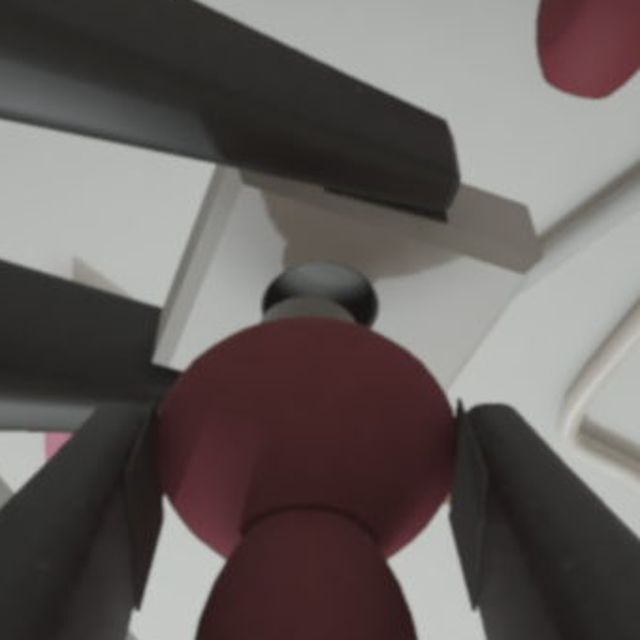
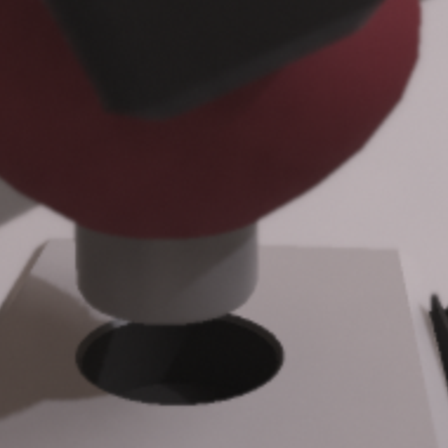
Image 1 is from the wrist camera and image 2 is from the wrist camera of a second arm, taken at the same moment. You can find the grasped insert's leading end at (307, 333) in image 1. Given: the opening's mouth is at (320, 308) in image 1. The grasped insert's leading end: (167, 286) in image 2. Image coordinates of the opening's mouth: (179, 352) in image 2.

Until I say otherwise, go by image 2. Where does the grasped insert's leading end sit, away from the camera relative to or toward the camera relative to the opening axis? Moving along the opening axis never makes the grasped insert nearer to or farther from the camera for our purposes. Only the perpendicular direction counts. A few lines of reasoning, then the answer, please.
Image 2: tip at (167, 286), opening at (179, 352)
Image 1: tip at (307, 333), opening at (320, 308)
Let g be the gap along the axis, d the offset away from image 2's camera, and s the offset to the right in image 2
s ≈ -1.0 mm
In image 2 it looks 5.4 mm out along the axis: 0.89 g + 0.46 d = 5.4
In image 1 it looks -1.9 mm across the axis (right is positive): 0.96 d - 0.27 s = -1.9
Solving: g = 7.2 mm, d = -2.3 mm
=> Toward

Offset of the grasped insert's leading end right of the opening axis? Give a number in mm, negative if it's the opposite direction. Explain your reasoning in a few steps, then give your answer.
Tip at (167, 286), opening at (179, 352)
Gap along the axis ≈ 7.3 mm
Pushed straight in, it lands at (168, 365)
Its miss has a component of 11.7 px left
Scale that way ≈ 11.64 px/mm
Offset = 11.7 / 11.64 = 1.0 mm
=> -1.0
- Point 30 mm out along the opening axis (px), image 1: (322, 464)
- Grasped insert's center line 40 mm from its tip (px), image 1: (306, 577)
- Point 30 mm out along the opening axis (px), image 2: (177, 7)
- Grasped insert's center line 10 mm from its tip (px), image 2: (165, 172)
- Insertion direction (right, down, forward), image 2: [0.00, 0.94, 0.33]
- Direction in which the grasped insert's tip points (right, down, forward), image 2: [0.00, 0.94, 0.33]
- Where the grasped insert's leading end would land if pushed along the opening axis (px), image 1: (307, 300)
